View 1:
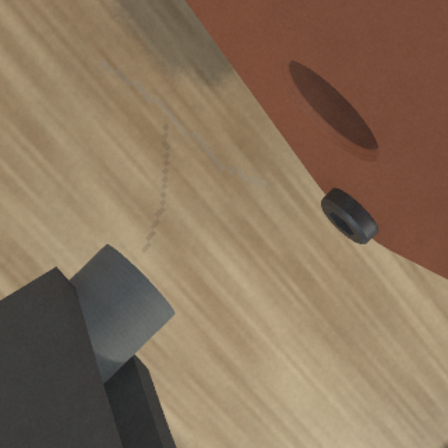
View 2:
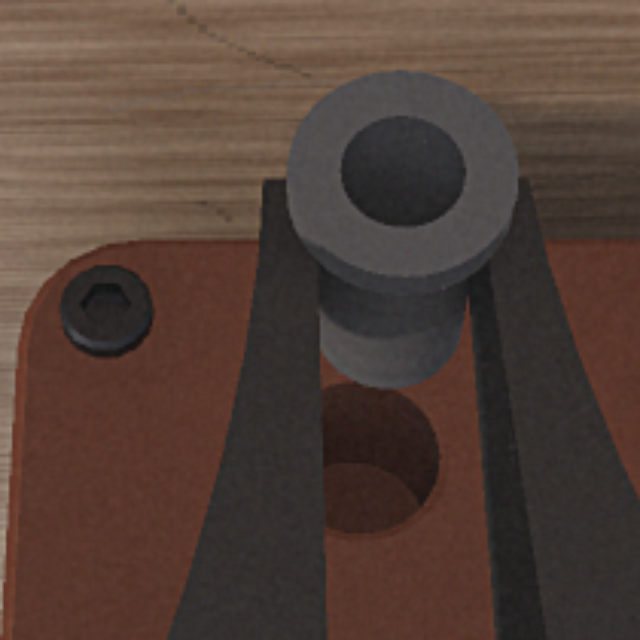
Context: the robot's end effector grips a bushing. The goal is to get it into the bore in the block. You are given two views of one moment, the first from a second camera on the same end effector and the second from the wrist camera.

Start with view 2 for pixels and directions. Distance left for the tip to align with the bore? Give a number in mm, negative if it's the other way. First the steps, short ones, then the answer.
Tip at [387, 319], bore at [359, 452]
Gap along the axis ≈ 19.7 mm
Pushed straight in, it lands at [373, 452]
Its miss has a component of 14.5 px right
Scale that way ≈ 16.91 px/mm
Offset = 14.5 / 16.91 = 0.9 mm
=> 0.9
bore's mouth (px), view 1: [327, 110]
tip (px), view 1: [140, 279]
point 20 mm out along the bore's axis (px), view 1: [143, 289]
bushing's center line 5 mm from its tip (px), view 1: [94, 324]
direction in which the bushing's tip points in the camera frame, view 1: [0.72, -0.70, 0.01]
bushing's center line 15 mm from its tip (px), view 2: [401, 186]
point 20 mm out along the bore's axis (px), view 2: [371, 316]
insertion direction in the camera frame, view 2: [0.00, 0.44, 0.90]
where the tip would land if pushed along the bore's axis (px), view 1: [322, 103]
